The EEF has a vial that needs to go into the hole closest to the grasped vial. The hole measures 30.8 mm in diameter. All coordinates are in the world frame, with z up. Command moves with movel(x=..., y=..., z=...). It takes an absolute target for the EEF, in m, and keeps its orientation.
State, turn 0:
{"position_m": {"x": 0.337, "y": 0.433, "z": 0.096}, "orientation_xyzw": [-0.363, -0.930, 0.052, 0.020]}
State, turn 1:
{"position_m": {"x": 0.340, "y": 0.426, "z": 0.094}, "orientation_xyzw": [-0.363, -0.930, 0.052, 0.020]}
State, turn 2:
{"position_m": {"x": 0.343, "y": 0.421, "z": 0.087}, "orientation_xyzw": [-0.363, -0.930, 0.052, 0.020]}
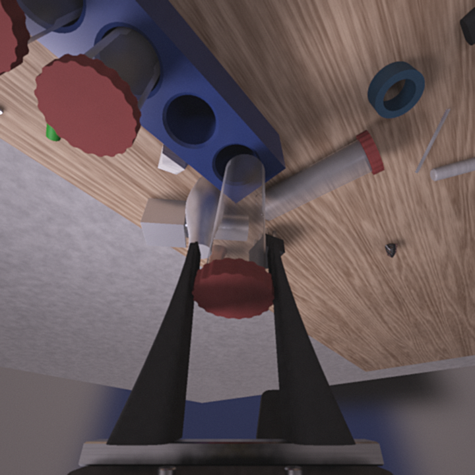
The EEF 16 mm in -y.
movel(x=0.343, y=0.405, z=0.087)
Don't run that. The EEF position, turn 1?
{"x": 0.340, "y": 0.426, "z": 0.094}
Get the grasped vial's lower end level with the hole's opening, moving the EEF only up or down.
movel(x=0.343, y=0.421, z=0.085)
